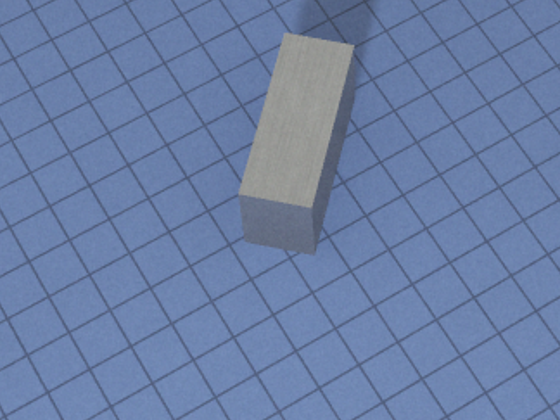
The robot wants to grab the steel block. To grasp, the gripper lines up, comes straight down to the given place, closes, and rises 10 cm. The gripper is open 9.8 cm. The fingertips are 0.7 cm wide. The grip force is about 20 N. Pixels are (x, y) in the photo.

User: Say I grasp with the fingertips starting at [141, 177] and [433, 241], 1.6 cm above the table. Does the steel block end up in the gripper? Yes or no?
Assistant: Yes
